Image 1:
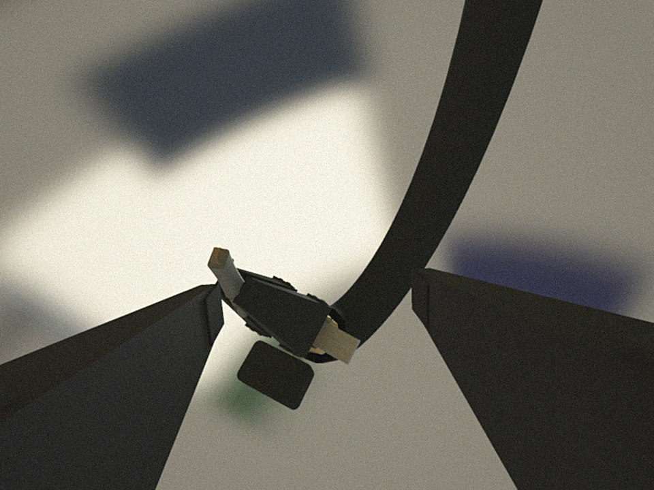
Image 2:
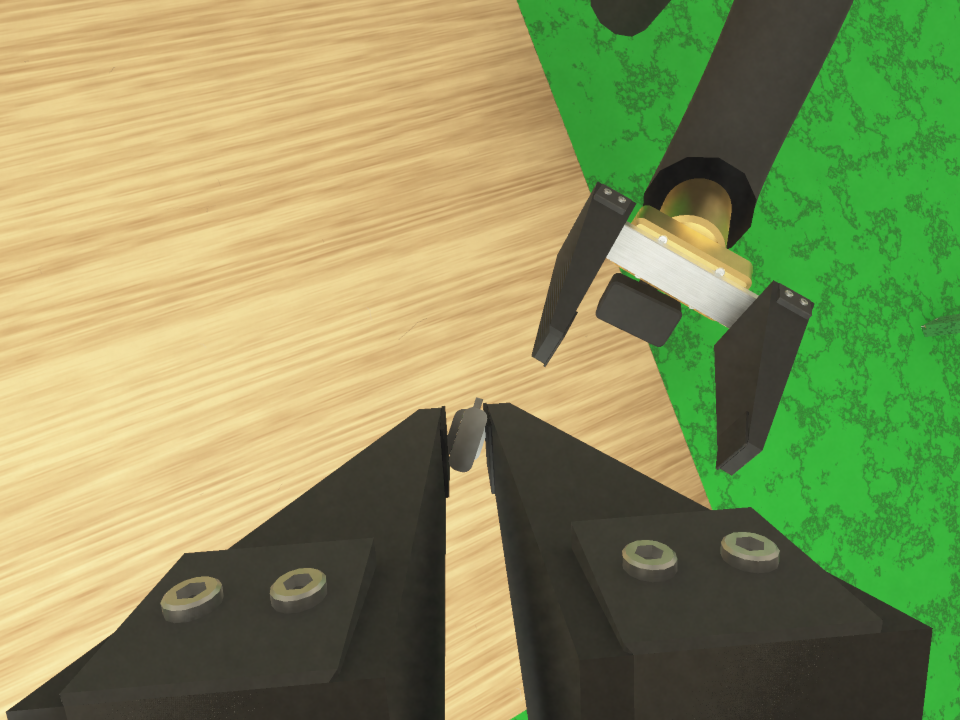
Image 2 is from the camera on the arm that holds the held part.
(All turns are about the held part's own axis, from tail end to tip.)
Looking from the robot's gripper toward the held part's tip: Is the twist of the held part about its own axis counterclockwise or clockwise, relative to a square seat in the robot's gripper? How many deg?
Clockwise, 22 degrees

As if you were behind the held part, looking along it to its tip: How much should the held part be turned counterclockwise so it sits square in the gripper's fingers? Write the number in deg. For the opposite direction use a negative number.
+22

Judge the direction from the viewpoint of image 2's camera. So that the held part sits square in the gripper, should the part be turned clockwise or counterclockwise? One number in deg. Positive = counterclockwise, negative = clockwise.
+22
